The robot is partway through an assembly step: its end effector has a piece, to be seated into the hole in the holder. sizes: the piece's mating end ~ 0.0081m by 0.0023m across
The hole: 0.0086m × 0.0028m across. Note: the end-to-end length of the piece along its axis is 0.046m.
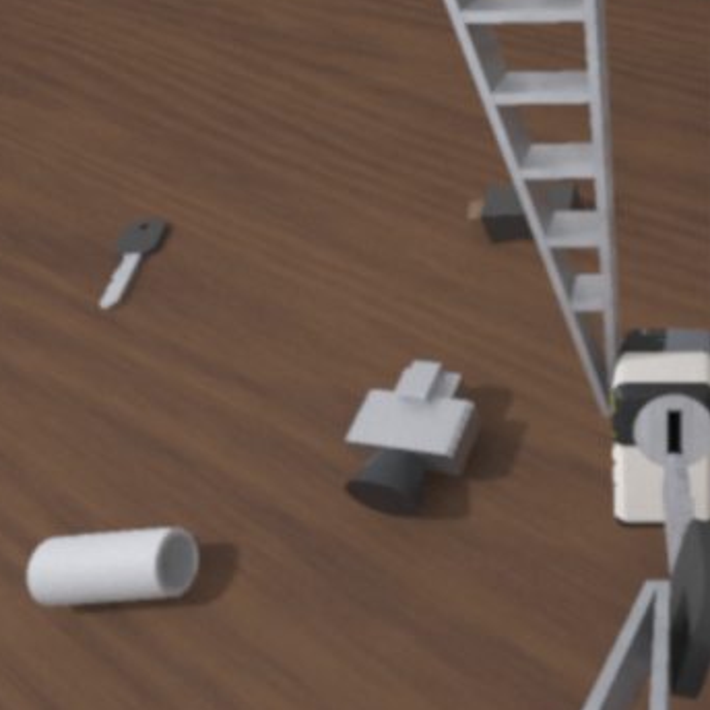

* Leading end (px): [673, 462]
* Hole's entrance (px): [674, 432]
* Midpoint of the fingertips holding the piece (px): [693, 612]
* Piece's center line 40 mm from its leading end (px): [695, 623]
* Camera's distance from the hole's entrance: 16.0 cm
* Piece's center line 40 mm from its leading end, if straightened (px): [668, 612]
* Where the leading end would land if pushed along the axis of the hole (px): [674, 439]

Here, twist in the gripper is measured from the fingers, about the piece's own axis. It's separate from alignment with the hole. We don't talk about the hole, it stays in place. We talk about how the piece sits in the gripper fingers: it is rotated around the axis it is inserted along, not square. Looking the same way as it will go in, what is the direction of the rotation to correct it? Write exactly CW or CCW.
CCW

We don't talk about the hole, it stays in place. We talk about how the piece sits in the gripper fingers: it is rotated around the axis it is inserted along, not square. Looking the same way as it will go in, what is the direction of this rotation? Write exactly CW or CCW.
CW

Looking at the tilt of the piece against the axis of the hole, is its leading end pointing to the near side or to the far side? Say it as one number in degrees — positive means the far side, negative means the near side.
-2

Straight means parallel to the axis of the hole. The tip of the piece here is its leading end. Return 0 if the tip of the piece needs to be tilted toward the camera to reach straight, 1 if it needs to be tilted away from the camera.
1

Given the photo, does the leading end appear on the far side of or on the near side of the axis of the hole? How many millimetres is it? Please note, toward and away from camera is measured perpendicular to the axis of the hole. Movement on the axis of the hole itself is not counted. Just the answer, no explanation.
Far side, 1.4 mm

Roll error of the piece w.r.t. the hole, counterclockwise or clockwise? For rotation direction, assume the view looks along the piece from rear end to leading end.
Clockwise

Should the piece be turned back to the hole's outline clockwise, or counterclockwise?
counterclockwise

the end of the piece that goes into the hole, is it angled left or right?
left

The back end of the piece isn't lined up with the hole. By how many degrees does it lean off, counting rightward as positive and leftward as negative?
+5°
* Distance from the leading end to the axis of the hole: 1.4 mm
